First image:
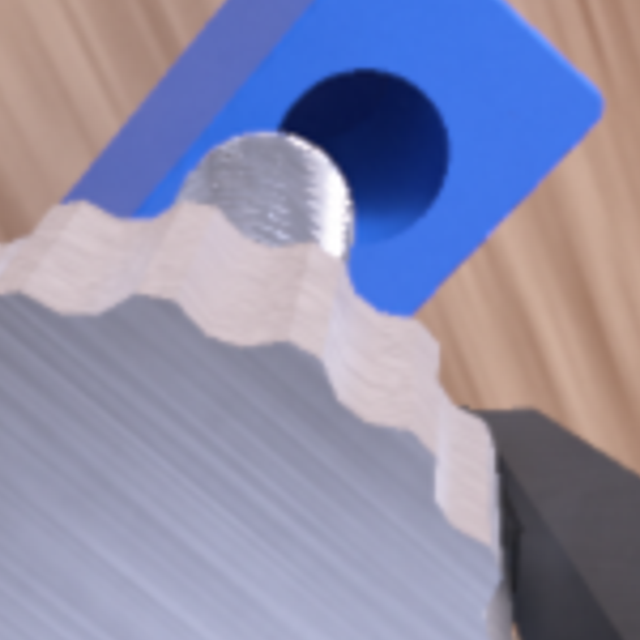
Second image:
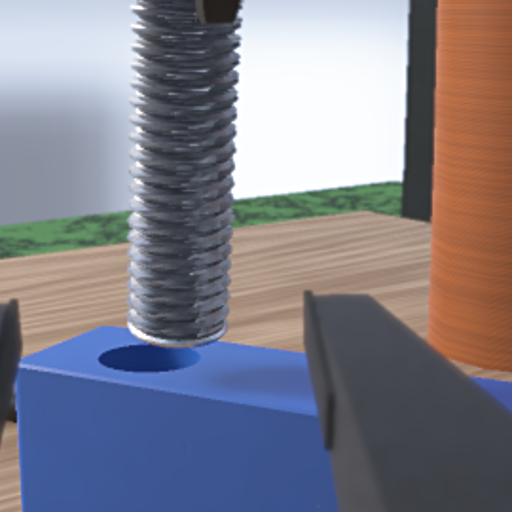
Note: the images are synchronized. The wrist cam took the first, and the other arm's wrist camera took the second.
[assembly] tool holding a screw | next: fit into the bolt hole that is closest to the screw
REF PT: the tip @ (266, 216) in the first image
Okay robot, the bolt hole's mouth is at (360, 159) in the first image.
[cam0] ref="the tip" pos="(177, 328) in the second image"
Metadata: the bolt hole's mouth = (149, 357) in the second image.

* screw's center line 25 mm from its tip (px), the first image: (237, 298)
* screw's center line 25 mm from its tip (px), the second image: (181, 205)
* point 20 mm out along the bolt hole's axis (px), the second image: (147, 261)
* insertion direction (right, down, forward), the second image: [0.00, 0.96, 0.27]
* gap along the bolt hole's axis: 8.9 mm
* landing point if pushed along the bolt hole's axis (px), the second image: (178, 372)
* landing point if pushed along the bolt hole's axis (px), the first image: (261, 193)
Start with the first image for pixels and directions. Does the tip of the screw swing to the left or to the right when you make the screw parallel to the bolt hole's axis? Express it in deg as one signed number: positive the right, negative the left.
-10
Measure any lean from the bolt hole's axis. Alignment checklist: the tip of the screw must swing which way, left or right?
left
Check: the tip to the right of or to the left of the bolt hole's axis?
left
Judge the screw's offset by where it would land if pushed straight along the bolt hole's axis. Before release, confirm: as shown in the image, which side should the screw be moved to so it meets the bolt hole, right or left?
Right
